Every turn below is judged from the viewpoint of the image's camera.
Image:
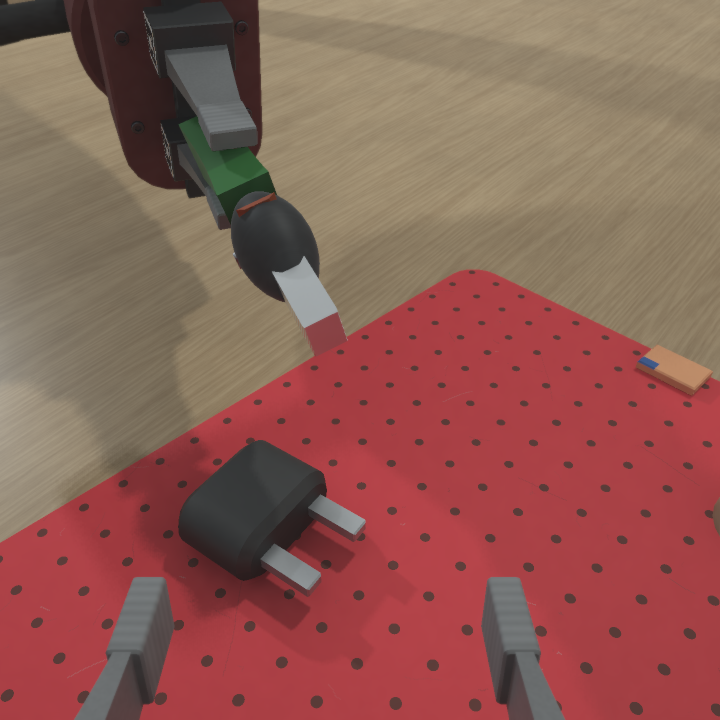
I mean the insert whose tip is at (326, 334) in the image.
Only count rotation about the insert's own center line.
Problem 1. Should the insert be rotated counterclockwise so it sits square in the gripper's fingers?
No
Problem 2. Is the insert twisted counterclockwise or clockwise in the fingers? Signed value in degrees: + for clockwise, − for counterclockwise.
-17
